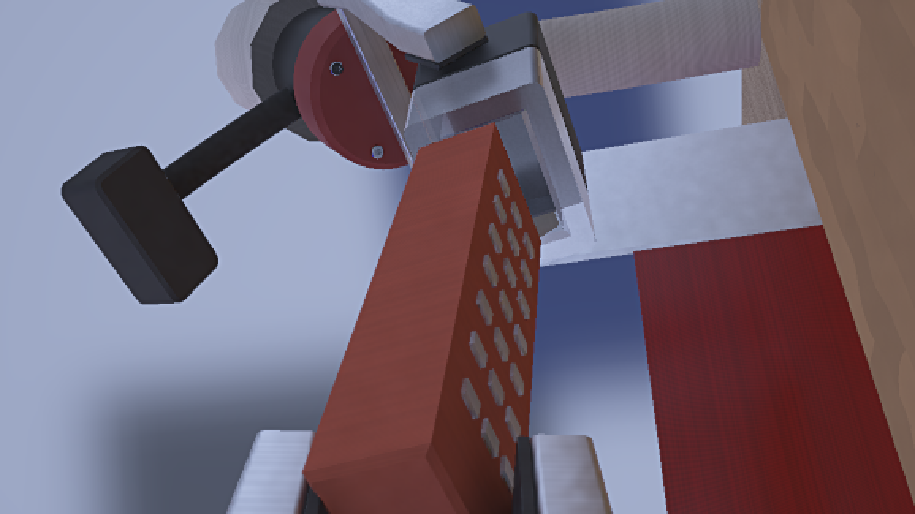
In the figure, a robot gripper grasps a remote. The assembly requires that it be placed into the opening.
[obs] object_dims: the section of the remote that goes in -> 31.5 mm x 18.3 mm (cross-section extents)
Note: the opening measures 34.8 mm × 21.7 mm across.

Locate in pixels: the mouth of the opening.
(503,190)
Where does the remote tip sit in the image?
(482,193)
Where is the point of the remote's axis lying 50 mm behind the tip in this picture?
(459,310)
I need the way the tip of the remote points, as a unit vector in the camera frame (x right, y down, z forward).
[0.10, -0.57, 0.81]
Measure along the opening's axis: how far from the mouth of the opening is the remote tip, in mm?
19.9 mm
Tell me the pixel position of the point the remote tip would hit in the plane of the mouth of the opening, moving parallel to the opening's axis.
(483,155)
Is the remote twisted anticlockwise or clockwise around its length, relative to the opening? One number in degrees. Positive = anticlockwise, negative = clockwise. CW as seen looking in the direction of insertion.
1
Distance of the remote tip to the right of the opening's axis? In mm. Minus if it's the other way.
-5.2
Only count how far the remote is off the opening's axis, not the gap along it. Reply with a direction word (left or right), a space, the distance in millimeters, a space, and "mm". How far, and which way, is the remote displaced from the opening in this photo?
left 5.2 mm
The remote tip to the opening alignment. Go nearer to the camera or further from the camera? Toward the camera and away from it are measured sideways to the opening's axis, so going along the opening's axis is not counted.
Further
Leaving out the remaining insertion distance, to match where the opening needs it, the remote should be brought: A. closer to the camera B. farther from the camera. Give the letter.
B
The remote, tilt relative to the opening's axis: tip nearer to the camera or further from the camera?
Further
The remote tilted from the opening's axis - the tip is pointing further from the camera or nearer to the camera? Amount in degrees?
Further, 3°
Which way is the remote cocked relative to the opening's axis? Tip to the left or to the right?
Right
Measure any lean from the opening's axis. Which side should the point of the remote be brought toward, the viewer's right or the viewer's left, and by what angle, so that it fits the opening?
The viewer's left, 4°
